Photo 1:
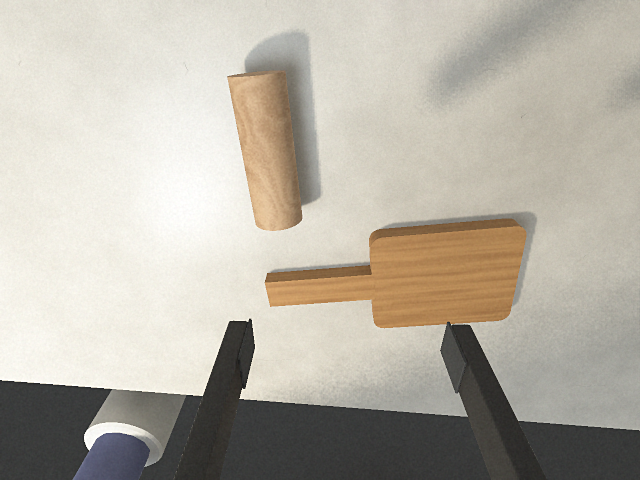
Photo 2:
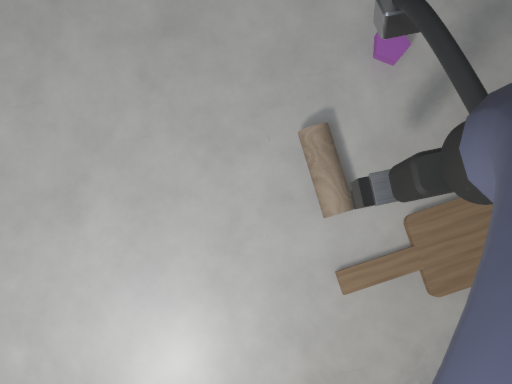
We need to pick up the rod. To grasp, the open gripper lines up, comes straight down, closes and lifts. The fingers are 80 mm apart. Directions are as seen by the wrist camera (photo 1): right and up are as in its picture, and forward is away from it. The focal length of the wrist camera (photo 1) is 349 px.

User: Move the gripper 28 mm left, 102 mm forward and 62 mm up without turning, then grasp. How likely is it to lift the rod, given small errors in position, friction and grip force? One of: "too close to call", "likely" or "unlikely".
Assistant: too close to call

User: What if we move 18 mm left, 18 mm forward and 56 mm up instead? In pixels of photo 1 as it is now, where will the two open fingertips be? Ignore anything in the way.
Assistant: (223, 205) and (392, 207)

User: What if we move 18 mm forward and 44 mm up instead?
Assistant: (260, 229) and (430, 232)

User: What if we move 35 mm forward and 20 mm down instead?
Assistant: (266, 353) and (419, 356)

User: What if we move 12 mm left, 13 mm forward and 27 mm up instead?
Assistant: (232, 267) and (407, 269)
